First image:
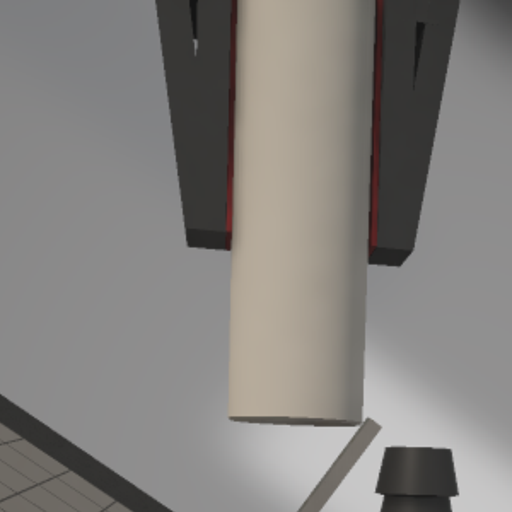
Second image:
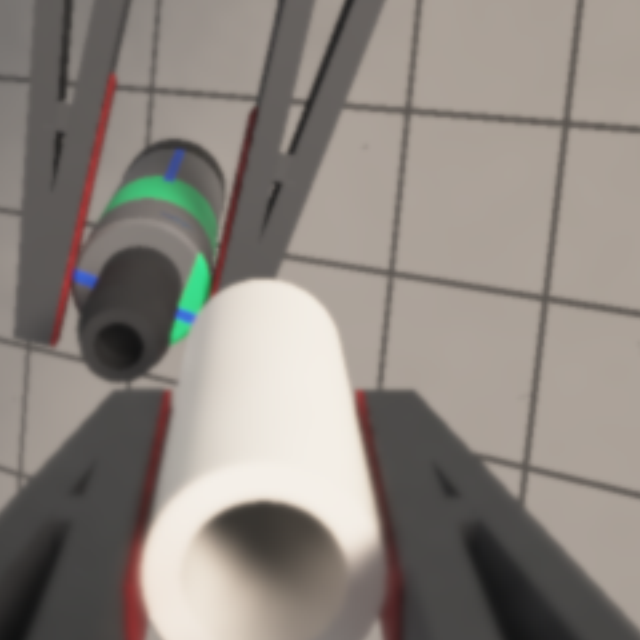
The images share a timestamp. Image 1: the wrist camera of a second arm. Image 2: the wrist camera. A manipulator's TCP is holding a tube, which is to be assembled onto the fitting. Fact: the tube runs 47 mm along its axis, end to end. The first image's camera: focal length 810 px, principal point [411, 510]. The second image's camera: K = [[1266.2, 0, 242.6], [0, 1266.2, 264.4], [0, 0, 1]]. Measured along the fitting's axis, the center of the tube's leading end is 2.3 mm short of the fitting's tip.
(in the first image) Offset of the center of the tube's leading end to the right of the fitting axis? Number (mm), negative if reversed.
-14.2
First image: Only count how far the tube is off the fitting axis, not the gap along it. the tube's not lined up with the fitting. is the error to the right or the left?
to the left
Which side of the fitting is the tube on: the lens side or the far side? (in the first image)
the lens side
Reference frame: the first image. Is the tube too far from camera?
No
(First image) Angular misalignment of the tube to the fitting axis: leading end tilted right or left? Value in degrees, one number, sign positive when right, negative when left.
0
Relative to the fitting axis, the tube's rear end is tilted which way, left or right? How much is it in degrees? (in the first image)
0°
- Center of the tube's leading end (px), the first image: [296, 423]
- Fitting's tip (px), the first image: [418, 448]
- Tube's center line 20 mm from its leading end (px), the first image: [300, 244]
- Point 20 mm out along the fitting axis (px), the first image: [423, 277]
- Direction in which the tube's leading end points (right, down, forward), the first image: [-0.03, 1.00, 0.06]
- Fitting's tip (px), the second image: [118, 346]
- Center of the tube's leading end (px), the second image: [262, 353]
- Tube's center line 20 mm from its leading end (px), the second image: [263, 424]
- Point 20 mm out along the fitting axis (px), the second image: [92, 418]
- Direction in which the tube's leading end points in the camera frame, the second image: [0.01, -0.22, 0.97]
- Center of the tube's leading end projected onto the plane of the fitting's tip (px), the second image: [262, 346]
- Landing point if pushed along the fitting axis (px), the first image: [295, 443]
